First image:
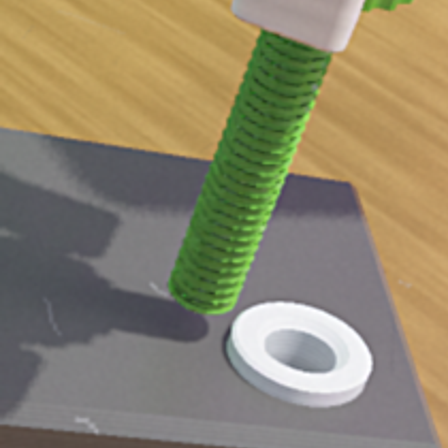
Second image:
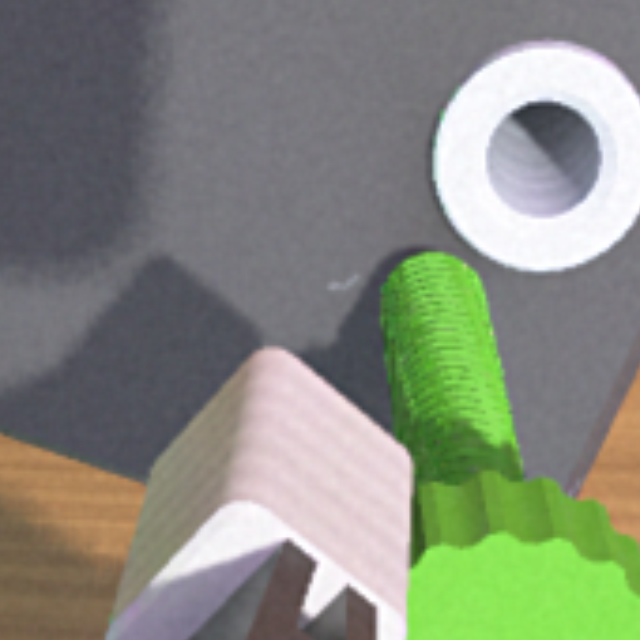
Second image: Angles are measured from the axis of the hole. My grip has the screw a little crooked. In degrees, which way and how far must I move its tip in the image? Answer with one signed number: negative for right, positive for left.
-4°

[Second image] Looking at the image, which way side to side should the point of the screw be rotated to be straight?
Right

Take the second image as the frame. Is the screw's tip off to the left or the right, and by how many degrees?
The left, 4°

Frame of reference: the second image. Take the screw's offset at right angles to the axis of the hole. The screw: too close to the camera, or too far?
Too far

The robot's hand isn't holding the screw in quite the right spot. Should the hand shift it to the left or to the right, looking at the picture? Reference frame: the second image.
It should shift it to the right.
